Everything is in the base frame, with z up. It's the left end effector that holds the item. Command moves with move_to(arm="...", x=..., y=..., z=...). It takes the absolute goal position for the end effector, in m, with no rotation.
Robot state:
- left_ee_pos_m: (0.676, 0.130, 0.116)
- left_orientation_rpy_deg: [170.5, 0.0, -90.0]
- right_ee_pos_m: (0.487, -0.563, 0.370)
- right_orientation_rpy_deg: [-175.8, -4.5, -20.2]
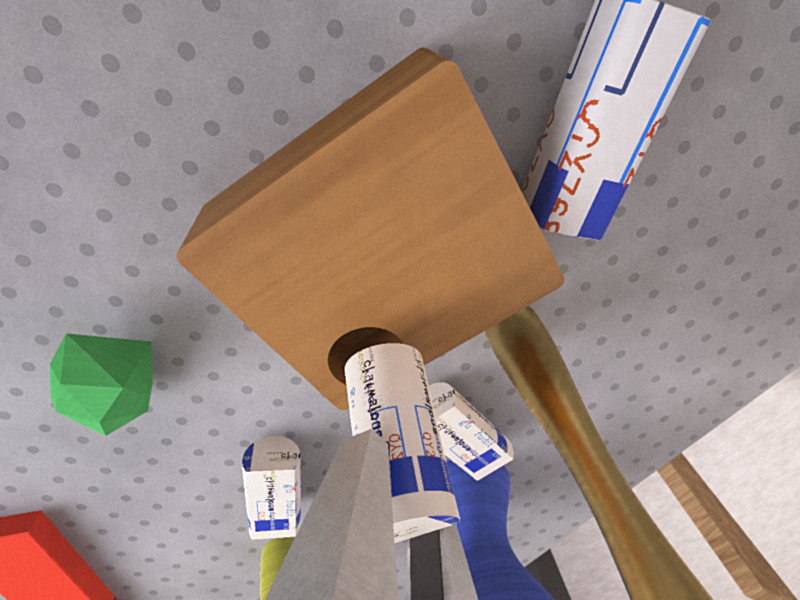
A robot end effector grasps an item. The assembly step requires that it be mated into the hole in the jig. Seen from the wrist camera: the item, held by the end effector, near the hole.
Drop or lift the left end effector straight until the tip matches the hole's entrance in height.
move_to(arm="left", x=0.676, y=0.130, z=0.108)
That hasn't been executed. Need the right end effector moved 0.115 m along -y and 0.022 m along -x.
move_to(arm="right", x=0.465, y=-0.678, z=0.370)
